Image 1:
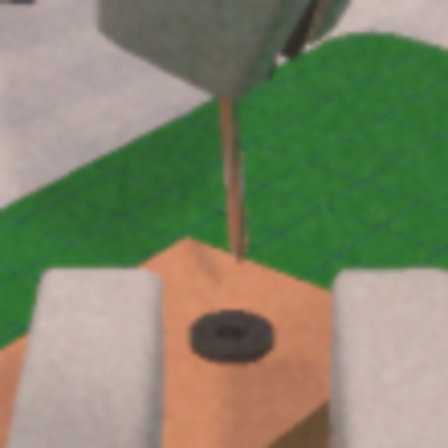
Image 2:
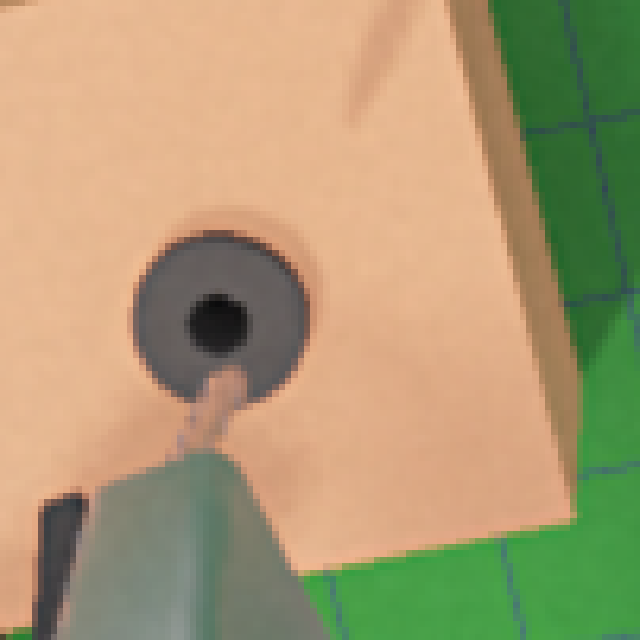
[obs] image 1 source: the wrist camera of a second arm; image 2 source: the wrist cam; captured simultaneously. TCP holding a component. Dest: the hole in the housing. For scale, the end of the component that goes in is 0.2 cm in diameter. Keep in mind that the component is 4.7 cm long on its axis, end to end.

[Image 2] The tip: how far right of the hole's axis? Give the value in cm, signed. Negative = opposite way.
0.15
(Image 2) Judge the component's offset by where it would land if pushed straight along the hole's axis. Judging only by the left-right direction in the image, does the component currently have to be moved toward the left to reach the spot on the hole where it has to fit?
Yes
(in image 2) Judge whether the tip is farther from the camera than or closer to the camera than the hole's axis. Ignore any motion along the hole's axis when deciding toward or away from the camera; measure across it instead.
Closer
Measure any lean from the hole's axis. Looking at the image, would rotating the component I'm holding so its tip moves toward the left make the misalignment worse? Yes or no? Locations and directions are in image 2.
No
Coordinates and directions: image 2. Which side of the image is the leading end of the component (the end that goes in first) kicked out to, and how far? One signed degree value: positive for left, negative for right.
-6°
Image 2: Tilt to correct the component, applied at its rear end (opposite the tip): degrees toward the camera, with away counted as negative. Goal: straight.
4°
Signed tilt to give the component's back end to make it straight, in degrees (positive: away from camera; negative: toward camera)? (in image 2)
-4°
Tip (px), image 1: (240, 265)
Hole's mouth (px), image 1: (231, 331)
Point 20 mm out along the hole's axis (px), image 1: (232, 167)
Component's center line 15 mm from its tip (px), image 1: (231, 146)
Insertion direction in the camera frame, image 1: [0.00, 0.90, 0.44]
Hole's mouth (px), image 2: (219, 325)
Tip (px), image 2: (238, 366)
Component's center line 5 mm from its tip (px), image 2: (216, 407)
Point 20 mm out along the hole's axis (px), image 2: (173, 483)
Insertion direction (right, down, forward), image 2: [0.10, -0.28, 0.96]
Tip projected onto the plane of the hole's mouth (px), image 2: (252, 312)
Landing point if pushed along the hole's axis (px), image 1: (239, 323)
